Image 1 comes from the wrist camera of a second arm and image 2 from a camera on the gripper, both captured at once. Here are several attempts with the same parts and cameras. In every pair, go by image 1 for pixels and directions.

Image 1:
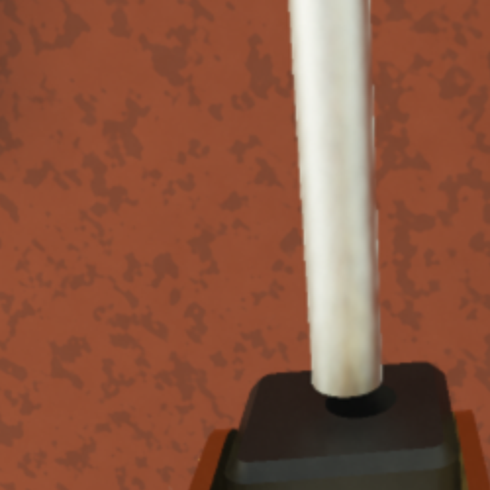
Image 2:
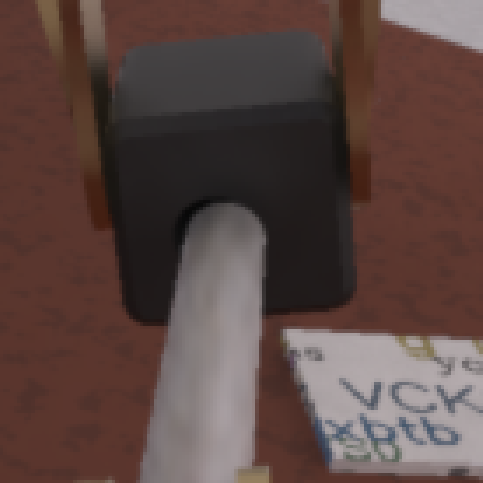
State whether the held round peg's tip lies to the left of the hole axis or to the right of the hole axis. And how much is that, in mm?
left, 2 mm

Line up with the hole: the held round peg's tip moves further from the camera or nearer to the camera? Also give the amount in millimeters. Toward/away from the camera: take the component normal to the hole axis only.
further, 1 mm

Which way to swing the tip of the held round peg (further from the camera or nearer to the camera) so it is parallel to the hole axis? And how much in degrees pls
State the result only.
0 deg

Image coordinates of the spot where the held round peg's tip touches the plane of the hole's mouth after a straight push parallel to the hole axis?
(350, 403)

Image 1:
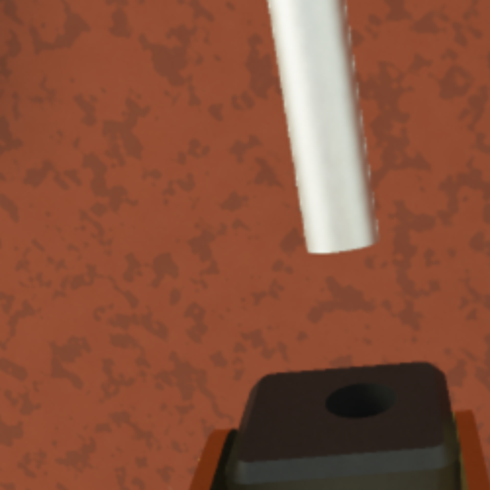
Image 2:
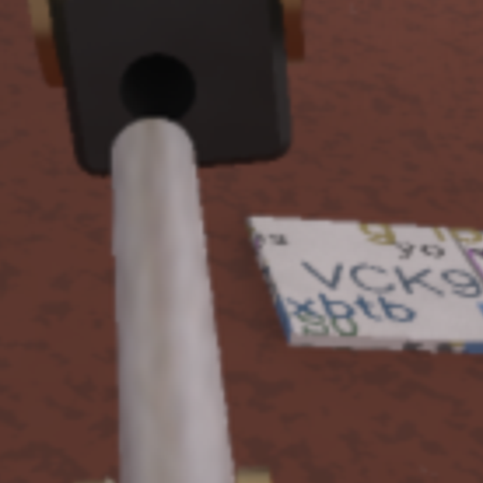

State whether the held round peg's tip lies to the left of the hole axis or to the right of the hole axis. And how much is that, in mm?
0 mm

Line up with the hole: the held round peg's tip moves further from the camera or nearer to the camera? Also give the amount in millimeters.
0 mm

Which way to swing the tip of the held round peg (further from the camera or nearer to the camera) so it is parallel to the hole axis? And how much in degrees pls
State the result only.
further, 9 deg

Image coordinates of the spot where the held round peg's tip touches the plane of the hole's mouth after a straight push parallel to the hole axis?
(359, 400)

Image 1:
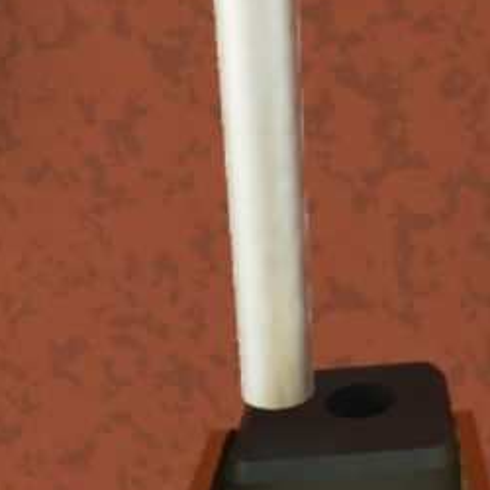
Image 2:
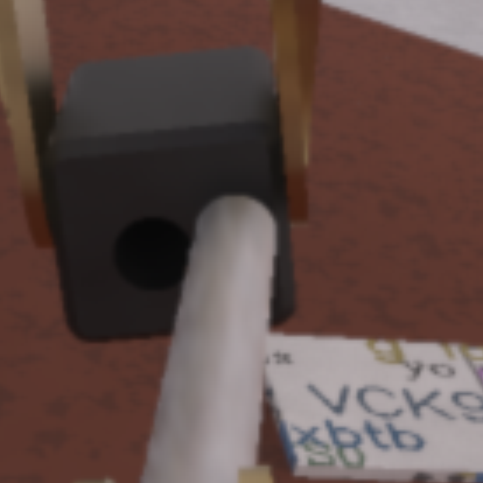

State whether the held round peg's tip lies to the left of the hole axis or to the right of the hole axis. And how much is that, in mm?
left, 12 mm

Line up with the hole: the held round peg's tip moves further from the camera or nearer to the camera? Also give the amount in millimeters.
further, 3 mm

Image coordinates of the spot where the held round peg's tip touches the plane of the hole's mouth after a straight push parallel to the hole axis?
(282, 419)

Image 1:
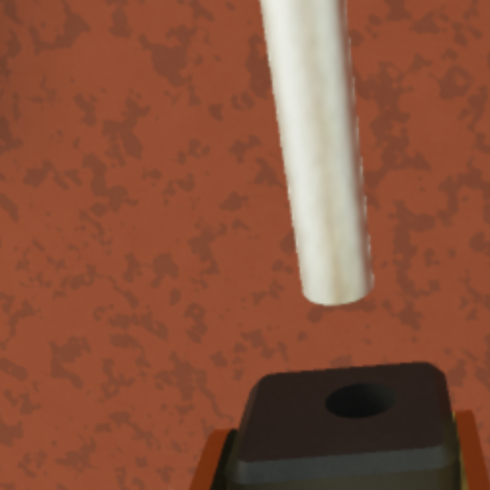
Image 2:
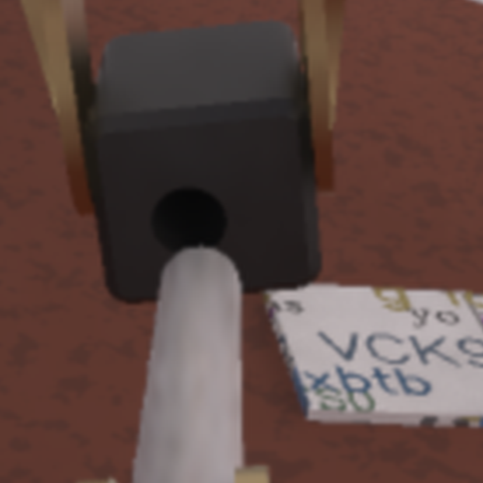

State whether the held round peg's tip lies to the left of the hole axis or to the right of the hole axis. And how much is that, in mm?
left, 2 mm

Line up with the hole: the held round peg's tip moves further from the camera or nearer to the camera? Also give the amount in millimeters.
nearer, 1 mm

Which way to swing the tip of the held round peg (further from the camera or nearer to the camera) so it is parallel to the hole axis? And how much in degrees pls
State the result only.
nearer, 9 deg

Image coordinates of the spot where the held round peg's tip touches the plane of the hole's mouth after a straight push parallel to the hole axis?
(350, 398)

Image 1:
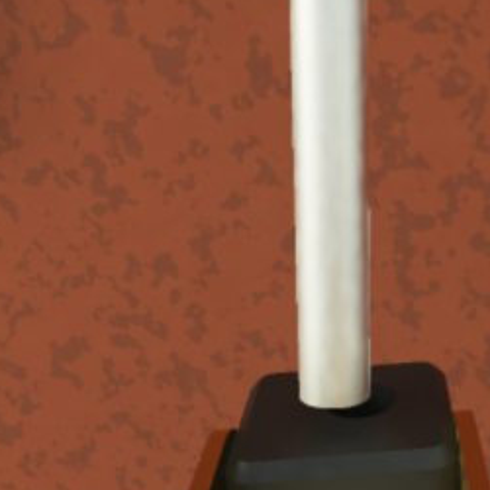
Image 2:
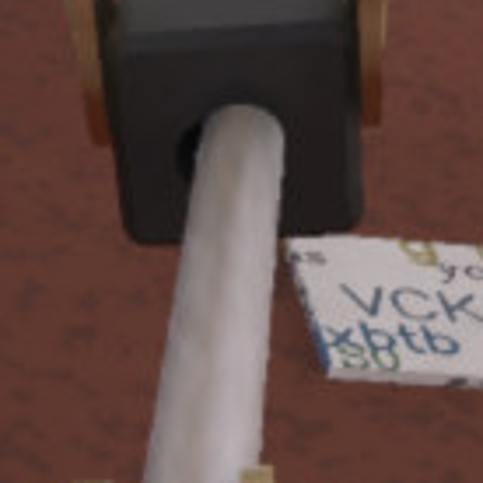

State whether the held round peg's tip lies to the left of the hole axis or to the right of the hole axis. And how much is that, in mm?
left, 4 mm

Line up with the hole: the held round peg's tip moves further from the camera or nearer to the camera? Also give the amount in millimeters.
further, 3 mm

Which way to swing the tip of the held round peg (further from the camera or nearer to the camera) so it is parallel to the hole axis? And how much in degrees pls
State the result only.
further, 7 deg

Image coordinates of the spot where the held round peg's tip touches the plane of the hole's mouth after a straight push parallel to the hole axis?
(337, 413)
